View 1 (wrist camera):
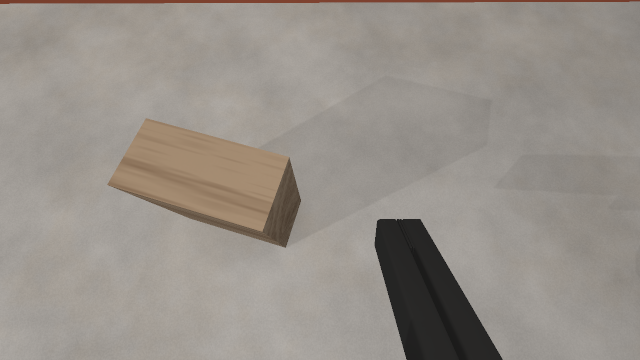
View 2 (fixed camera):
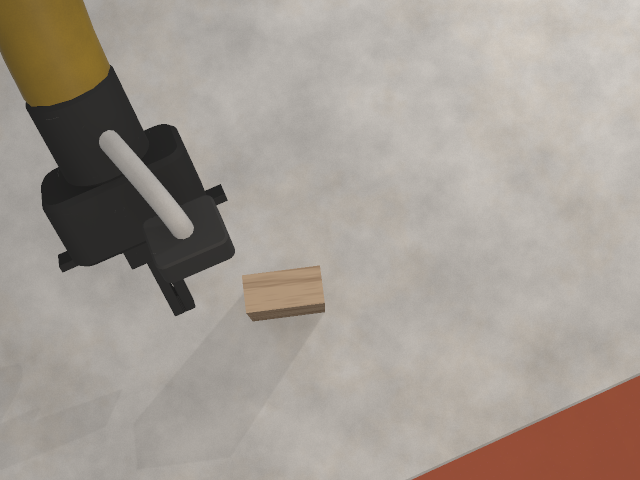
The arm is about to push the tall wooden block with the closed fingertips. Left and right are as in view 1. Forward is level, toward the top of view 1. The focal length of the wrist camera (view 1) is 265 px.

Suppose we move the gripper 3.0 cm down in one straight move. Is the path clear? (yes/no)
yes

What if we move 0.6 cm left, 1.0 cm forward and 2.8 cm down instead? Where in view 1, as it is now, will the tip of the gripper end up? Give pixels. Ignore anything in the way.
(367, 220)

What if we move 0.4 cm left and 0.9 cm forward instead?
(385, 211)

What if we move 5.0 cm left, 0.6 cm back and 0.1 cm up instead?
(268, 247)

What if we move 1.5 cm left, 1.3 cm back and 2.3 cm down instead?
(353, 268)
